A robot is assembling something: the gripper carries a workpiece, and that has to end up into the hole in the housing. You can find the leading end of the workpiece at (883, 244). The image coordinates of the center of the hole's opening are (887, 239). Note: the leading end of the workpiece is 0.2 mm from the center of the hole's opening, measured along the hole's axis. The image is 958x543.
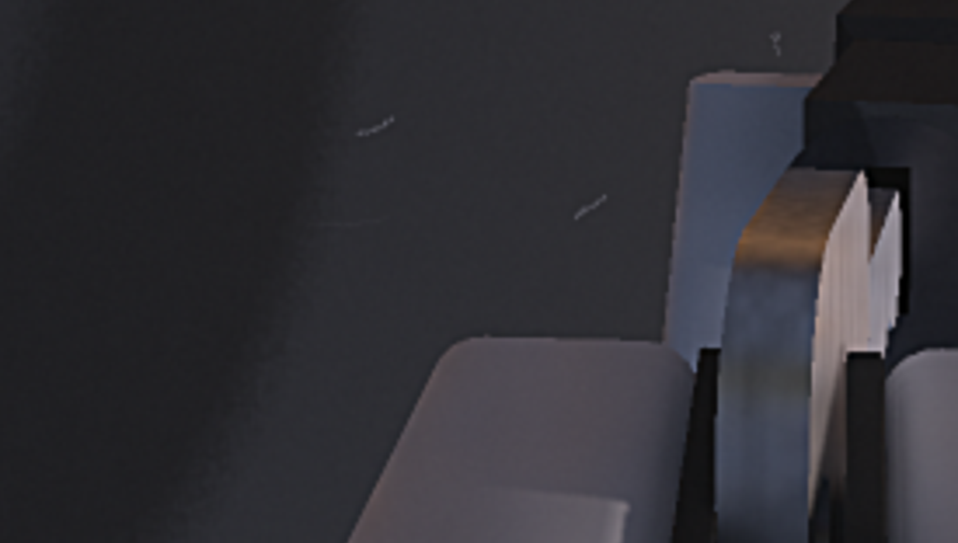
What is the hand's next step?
It's lined up and straight, so push it straight in.
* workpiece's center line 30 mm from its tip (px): (814, 436)
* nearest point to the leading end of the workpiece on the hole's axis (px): (887, 240)
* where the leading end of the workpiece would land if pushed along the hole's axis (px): (884, 243)
